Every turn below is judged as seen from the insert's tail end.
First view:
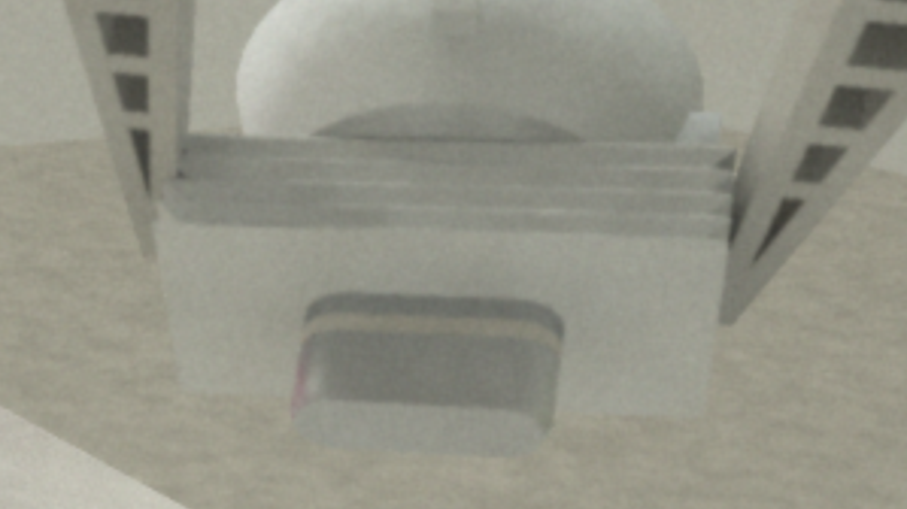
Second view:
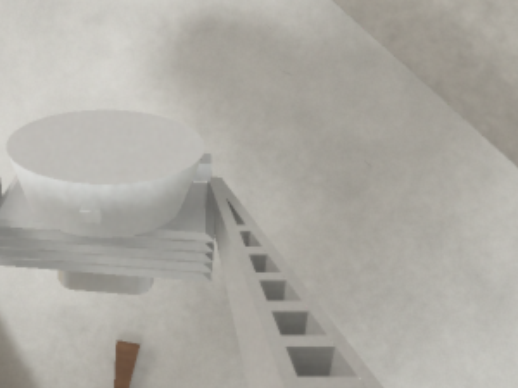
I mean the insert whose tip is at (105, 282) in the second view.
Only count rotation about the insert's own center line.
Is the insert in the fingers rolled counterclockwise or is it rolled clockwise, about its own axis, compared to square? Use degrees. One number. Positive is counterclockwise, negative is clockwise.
-8

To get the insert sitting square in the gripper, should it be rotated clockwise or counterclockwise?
Counterclockwise
